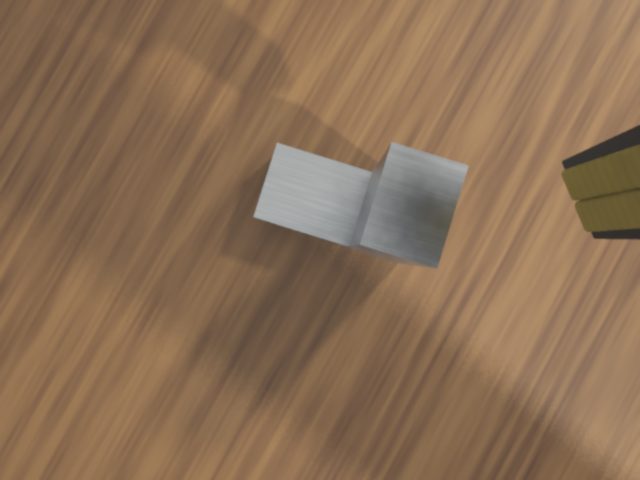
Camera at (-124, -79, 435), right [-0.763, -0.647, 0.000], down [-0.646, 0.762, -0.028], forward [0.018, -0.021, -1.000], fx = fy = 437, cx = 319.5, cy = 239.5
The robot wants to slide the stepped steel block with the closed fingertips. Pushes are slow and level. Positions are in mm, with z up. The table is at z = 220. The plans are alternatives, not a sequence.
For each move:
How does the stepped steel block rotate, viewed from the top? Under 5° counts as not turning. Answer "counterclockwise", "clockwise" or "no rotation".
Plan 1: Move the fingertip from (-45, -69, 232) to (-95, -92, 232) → no rotation
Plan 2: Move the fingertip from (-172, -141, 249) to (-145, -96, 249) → clockwise
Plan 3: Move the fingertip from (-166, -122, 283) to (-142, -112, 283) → no rotation
